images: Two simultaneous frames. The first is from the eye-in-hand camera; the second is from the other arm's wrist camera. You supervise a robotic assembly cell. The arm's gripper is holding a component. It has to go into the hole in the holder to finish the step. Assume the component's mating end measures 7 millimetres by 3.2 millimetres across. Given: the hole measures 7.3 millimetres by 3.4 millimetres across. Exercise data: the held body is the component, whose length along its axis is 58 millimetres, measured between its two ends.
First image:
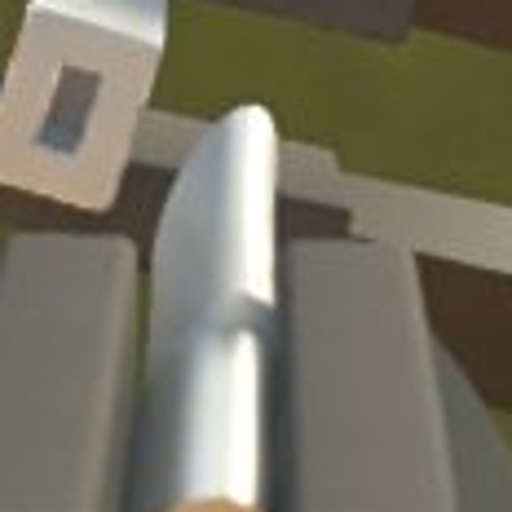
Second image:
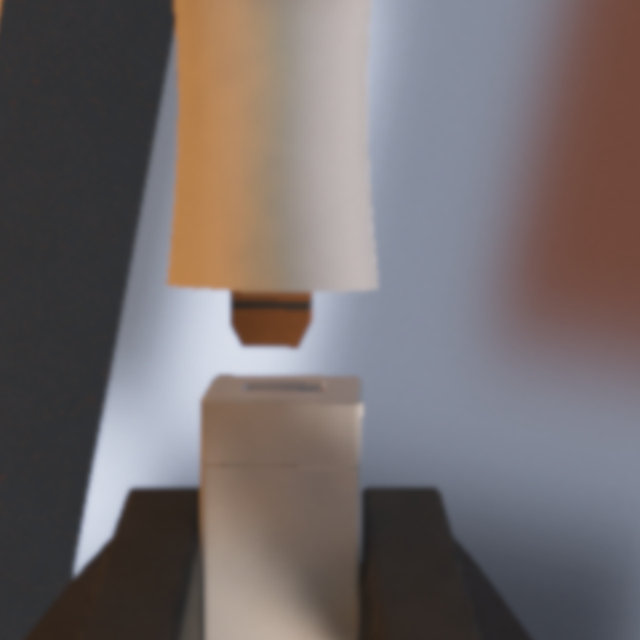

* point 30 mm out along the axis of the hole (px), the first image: [27, 259]
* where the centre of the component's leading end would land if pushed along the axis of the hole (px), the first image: [217, 161]
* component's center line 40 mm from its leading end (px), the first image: [200, 437]
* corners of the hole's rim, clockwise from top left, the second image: [248, 381], [321, 383], [320, 390], [245, 389]
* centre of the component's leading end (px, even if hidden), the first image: [215, 190]
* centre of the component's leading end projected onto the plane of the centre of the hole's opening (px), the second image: [271, 418]
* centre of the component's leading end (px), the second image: [271, 345]
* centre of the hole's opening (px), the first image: [68, 111]
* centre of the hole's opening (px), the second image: [283, 386]
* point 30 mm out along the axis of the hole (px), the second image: [285, 79]
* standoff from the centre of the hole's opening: 6 mm

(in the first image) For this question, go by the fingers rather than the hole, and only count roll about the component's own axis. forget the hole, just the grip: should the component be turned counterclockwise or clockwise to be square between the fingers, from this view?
counterclockwise

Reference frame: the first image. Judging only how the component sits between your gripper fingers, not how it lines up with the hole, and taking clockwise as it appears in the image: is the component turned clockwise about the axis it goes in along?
Yes

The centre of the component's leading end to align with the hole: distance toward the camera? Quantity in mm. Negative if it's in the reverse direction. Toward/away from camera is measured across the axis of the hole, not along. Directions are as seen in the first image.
2

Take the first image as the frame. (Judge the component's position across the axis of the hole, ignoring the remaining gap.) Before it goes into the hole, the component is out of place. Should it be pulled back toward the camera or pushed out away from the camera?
Pulled back

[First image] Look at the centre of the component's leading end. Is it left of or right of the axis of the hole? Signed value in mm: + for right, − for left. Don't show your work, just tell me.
13

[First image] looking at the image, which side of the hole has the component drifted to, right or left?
right
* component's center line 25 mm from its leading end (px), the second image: [272, 58]

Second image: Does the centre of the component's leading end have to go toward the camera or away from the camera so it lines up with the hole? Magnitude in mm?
away, 13 mm
